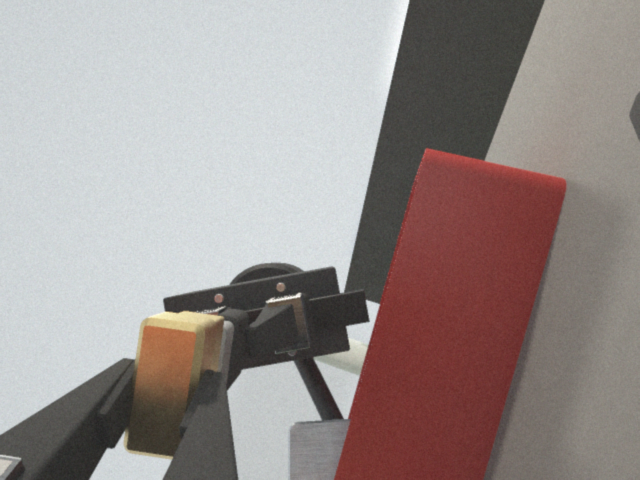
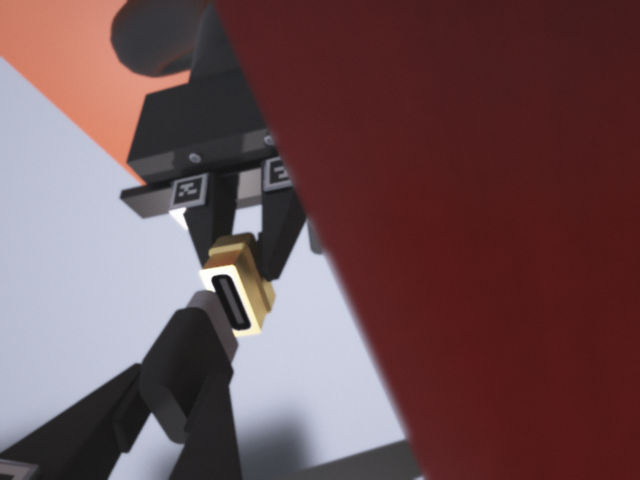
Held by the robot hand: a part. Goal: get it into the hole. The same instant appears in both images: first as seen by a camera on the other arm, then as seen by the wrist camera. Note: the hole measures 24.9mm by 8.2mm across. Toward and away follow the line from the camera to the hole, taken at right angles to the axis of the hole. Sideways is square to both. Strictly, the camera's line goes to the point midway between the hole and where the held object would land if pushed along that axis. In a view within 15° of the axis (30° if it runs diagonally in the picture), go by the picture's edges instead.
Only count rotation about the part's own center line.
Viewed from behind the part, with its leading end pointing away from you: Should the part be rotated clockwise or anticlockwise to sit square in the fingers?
clockwise
